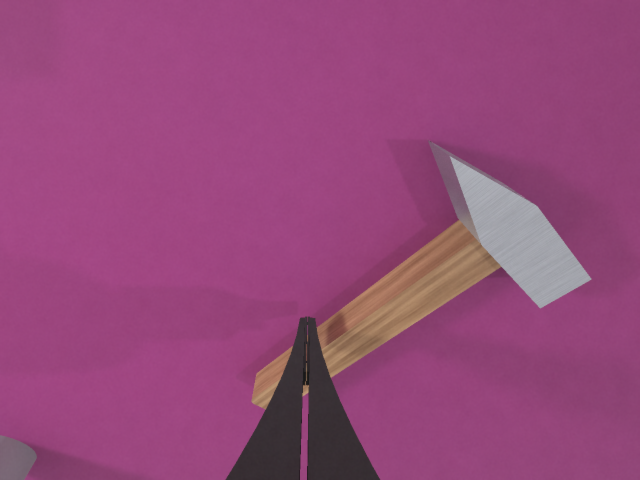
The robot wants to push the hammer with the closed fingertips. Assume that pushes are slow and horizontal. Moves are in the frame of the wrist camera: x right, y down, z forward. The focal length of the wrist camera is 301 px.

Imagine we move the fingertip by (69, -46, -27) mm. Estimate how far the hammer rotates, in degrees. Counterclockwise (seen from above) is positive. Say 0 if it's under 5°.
0
